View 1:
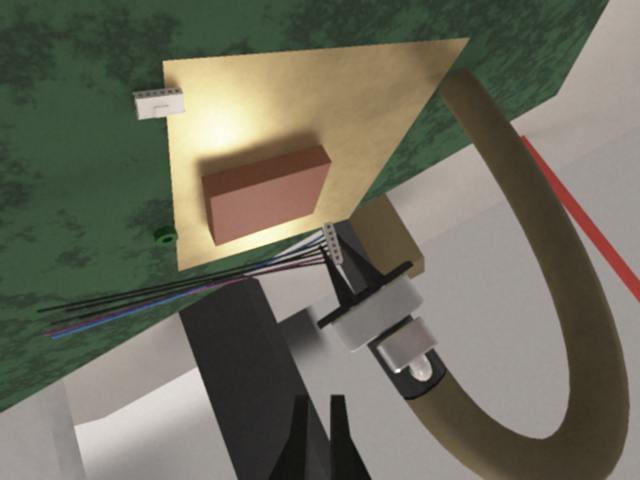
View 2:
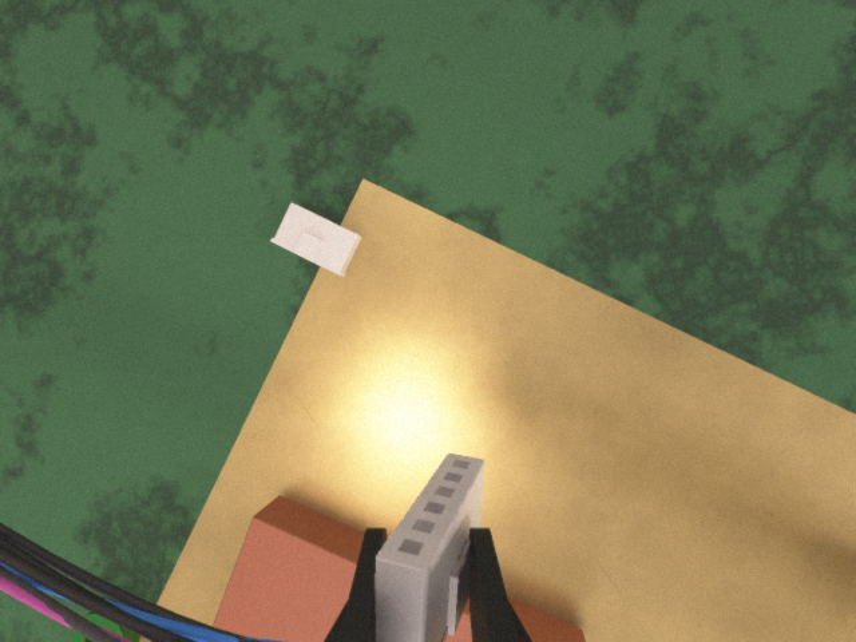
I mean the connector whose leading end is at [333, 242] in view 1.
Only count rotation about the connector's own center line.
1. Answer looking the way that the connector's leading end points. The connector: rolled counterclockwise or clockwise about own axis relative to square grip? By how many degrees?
counterclockwise, 19°
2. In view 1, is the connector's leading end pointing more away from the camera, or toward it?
toward
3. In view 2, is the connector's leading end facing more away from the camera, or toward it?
toward
